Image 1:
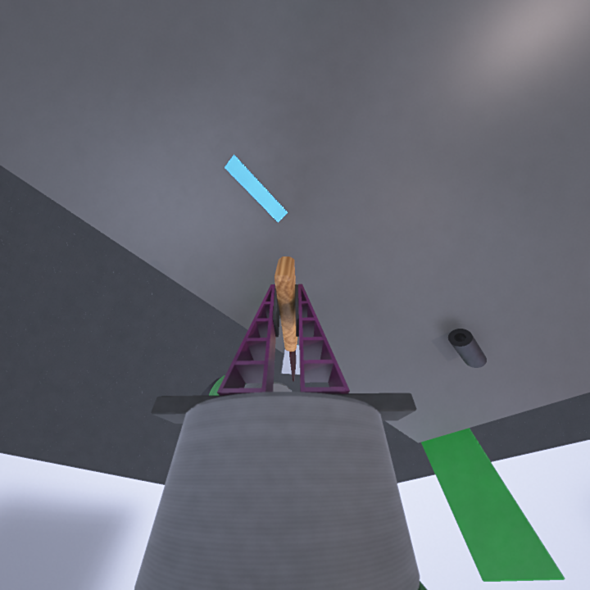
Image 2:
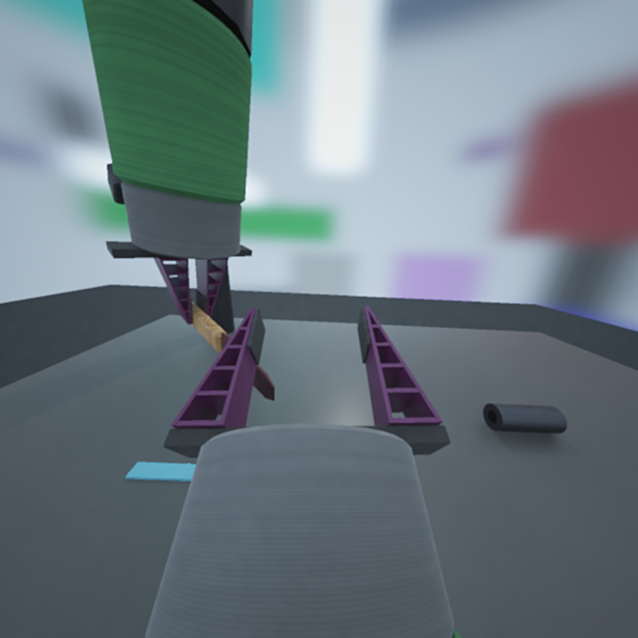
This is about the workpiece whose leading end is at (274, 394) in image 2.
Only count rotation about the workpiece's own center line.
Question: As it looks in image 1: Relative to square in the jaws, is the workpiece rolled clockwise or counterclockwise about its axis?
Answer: clockwise
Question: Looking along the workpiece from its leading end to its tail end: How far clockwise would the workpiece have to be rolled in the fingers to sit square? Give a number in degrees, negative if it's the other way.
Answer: 6
